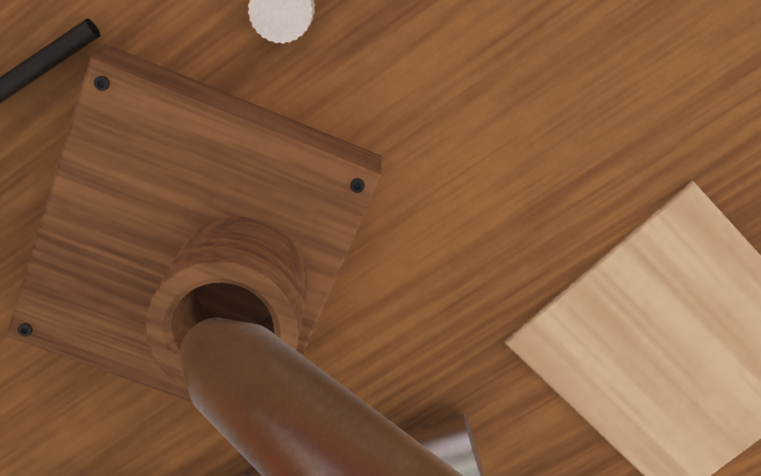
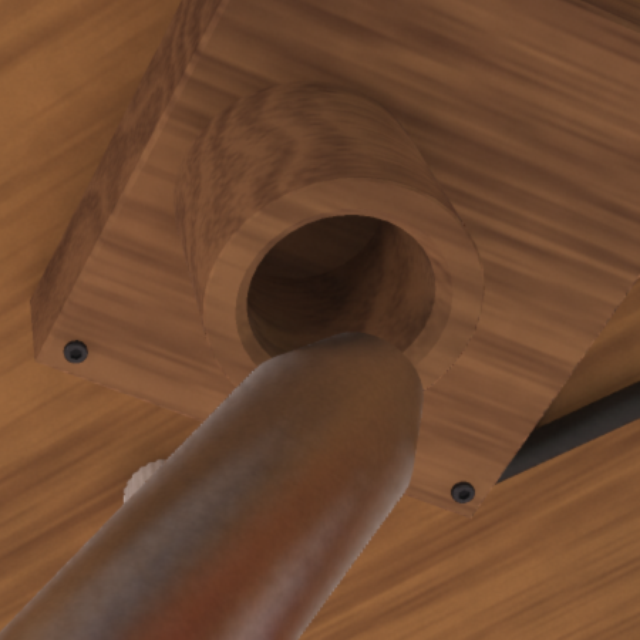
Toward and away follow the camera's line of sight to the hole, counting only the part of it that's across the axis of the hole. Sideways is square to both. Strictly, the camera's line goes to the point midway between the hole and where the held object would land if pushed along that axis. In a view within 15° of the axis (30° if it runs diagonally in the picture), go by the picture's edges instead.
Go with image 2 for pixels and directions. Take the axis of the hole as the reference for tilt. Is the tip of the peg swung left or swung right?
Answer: It's swung right.
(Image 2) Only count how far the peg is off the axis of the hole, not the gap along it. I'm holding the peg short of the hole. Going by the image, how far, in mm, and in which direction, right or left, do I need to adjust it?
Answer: 1.6 mm, right
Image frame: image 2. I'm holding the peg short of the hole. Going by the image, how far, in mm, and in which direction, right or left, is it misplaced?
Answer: 1.6 mm, left
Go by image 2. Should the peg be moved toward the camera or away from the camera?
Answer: toward the camera
